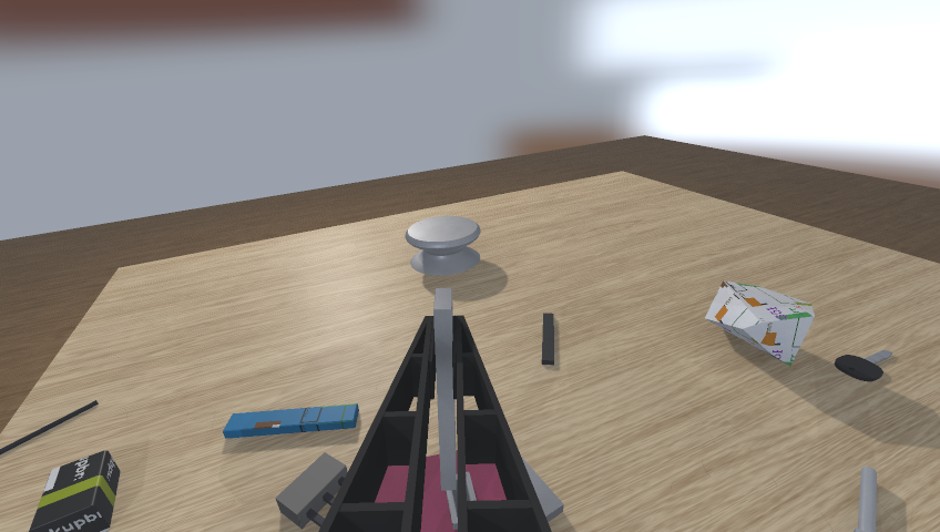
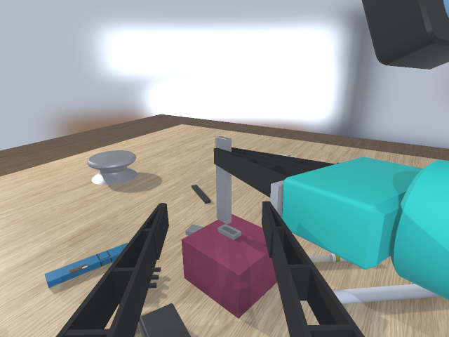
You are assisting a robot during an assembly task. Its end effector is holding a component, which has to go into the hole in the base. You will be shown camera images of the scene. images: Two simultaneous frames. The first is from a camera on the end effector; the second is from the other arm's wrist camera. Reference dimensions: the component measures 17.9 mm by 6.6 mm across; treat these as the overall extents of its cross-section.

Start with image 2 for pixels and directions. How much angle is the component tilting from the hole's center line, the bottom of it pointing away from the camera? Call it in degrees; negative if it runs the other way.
-5
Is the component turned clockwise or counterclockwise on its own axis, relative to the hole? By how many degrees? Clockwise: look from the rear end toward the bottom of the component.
11 degrees clockwise
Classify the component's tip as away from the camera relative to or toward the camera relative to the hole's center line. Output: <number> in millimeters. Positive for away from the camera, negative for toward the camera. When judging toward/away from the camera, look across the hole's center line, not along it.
-0.5
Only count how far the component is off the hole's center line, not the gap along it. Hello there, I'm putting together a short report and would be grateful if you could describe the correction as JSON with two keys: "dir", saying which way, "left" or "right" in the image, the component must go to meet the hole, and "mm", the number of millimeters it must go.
{"dir": "right", "mm": 5.6}
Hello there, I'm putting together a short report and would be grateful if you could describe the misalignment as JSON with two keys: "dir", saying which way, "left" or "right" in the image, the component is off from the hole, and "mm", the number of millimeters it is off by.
{"dir": "left", "mm": 5.6}
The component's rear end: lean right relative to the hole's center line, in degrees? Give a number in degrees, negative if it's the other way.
0
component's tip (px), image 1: (448, 473)
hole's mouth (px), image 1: (461, 496)
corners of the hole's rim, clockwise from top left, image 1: (450, 480), (464, 477), (473, 512), (457, 516)
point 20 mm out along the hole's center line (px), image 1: (458, 466)
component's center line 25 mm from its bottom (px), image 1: (447, 430)
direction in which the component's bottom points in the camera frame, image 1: [0.02, 0.92, 0.38]
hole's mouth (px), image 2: (229, 229)
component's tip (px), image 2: (224, 220)
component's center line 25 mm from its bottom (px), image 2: (223, 198)
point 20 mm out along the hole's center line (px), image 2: (229, 213)
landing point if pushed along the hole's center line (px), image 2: (224, 230)
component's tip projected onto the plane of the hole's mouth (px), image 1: (450, 491)
